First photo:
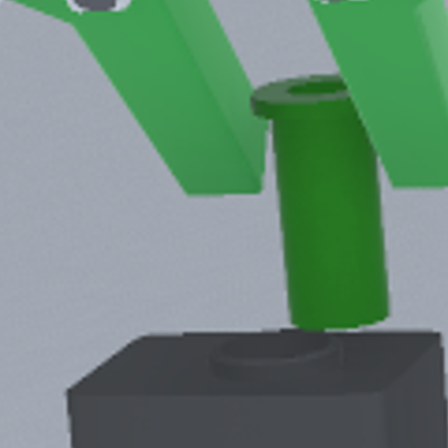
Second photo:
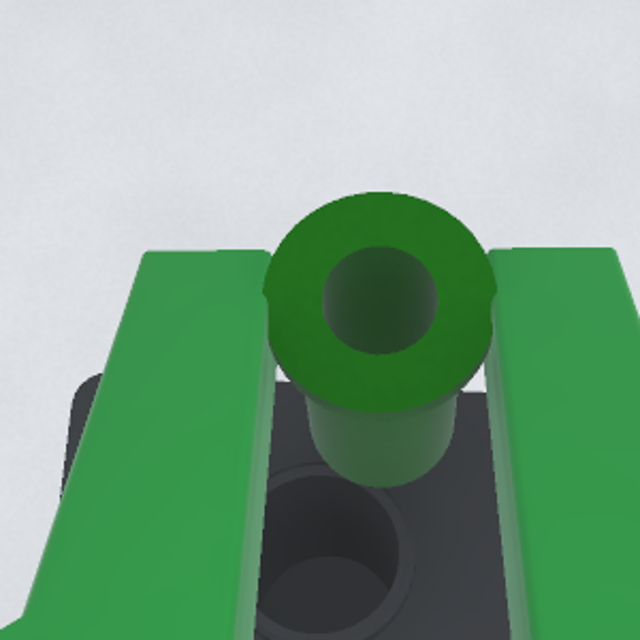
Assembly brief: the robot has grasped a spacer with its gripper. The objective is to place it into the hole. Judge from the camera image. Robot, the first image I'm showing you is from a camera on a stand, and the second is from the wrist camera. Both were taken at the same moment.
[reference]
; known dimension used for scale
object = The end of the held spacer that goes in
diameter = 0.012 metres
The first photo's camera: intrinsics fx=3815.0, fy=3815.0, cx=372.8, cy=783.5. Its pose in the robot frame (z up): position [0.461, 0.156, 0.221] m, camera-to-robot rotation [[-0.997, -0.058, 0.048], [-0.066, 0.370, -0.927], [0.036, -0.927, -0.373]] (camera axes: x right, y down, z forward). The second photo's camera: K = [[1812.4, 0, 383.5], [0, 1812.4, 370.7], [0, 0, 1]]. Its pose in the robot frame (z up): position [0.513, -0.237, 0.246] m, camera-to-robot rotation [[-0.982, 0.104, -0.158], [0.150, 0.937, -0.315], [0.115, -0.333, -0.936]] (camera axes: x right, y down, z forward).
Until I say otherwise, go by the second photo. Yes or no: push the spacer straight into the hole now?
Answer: No. Shift the spacer 6 mm left and 11 mm towards the camera. Then guide it straight in.
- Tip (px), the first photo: x=340, y=317
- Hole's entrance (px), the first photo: x=274, y=344
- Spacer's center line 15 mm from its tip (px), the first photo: x=328, y=191
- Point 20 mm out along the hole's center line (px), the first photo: x=259, y=172
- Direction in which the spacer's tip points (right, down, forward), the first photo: [0.08, 0.93, 0.36]
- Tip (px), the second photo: x=381, y=417
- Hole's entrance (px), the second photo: x=318, y=553
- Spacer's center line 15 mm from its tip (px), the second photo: x=380, y=358
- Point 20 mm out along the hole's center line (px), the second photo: x=307, y=483
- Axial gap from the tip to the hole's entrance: 0 mm
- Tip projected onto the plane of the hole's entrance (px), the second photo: x=381, y=418
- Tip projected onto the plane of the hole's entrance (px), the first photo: x=340, y=319
